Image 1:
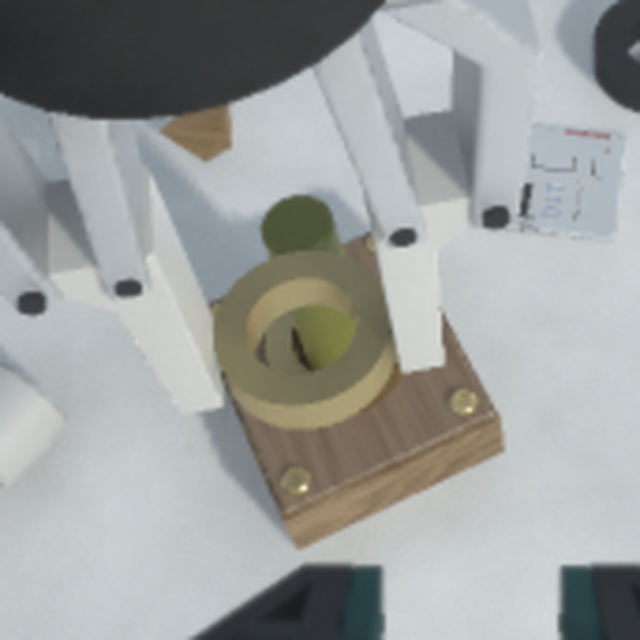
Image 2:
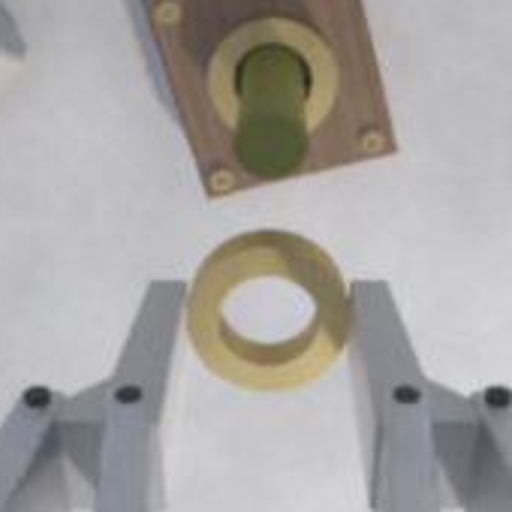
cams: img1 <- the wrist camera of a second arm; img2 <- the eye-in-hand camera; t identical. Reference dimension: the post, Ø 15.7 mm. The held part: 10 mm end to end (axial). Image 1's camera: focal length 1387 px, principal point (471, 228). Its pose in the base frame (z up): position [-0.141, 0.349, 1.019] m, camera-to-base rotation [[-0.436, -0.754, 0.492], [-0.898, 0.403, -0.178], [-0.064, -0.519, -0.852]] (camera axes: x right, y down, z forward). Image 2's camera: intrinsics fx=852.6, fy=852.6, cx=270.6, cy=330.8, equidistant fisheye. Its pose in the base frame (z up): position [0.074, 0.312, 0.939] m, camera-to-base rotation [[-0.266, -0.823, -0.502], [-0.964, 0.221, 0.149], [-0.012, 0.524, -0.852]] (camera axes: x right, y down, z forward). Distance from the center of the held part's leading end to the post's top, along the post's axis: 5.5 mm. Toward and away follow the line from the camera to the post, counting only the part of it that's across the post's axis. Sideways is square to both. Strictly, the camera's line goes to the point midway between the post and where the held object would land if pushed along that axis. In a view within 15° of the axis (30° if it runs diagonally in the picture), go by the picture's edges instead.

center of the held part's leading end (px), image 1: (309, 351)
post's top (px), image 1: (296, 223)
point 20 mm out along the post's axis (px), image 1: (279, 170)
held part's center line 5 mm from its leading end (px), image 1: (305, 338)
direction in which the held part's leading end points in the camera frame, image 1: [0.06, 0.56, 0.82]
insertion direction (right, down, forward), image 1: [0.06, 0.52, 0.85]
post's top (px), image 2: (270, 146)
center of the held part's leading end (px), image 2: (268, 301)
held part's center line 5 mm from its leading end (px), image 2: (268, 311)
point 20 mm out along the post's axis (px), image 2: (268, 182)
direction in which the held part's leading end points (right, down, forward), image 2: [0.00, -0.48, 0.88]
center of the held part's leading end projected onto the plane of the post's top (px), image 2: (268, 288)
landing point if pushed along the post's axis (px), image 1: (314, 363)
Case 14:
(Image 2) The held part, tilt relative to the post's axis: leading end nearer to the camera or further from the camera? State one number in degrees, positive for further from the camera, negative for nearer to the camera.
3
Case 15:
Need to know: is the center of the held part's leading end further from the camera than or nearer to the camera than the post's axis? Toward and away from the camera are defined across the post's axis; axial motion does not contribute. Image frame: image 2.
further
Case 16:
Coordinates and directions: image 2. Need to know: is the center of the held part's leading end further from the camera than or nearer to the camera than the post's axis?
further
